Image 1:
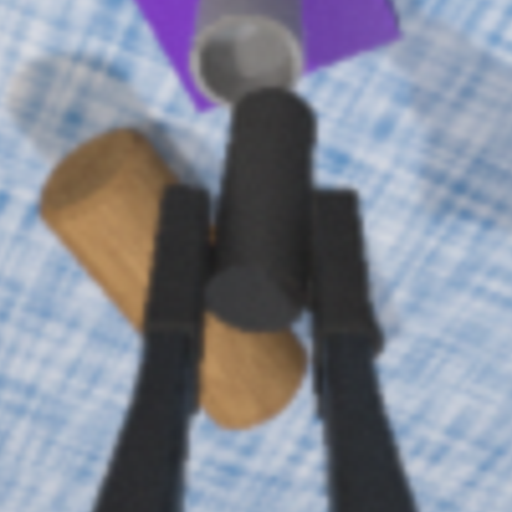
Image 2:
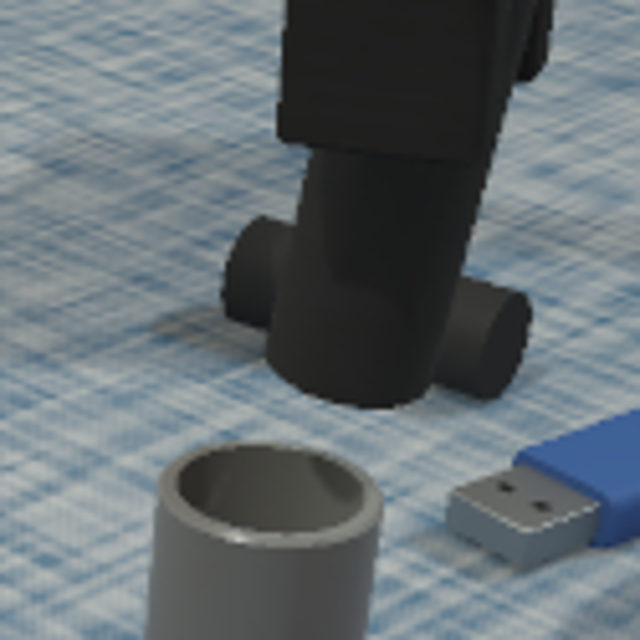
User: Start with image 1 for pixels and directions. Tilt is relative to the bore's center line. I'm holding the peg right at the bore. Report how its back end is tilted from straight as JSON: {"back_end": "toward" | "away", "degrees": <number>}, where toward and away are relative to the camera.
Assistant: {"back_end": "away", "degrees": 7}

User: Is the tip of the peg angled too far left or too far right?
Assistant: Too far right

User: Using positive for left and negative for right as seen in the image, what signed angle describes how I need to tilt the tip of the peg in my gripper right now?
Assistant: 3°

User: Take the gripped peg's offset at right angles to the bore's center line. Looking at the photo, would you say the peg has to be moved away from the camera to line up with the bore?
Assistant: No

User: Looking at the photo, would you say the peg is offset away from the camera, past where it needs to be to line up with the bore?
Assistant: Yes

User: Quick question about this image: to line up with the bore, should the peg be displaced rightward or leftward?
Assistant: It should be displaced leftward.

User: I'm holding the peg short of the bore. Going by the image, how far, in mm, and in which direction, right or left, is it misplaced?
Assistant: 4.8 mm, right

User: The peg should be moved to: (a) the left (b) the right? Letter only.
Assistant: a
